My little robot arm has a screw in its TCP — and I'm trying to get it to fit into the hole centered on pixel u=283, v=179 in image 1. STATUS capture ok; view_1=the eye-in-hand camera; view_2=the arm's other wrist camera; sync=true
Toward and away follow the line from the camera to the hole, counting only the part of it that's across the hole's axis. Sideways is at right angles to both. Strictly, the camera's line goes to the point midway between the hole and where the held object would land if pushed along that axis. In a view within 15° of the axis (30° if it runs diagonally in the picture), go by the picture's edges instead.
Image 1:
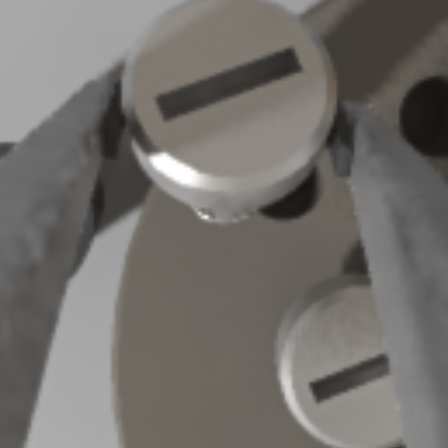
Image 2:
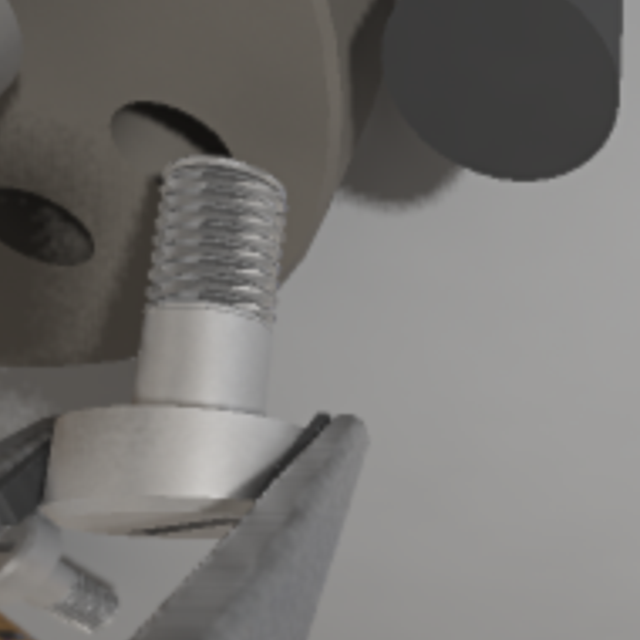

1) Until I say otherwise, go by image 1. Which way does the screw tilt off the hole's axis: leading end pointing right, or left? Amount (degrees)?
Right, 1°
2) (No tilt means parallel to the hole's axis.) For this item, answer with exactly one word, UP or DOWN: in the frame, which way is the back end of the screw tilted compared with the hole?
UP
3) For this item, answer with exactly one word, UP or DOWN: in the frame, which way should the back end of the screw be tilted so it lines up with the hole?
DOWN
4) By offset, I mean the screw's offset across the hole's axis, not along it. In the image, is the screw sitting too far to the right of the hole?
No
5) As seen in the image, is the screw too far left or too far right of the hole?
Too far left
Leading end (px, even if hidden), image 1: [225, 185]
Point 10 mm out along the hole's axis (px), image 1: [288, 184]
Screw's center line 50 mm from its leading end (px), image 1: [229, 84]
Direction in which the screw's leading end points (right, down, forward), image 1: [-0.01, 0.35, 0.94]
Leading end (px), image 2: [228, 182]
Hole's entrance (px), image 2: [174, 151]
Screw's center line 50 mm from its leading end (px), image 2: [187, 526]
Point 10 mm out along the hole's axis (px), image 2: [147, 192]
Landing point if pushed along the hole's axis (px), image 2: [249, 144]
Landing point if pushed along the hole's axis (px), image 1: [223, 180]
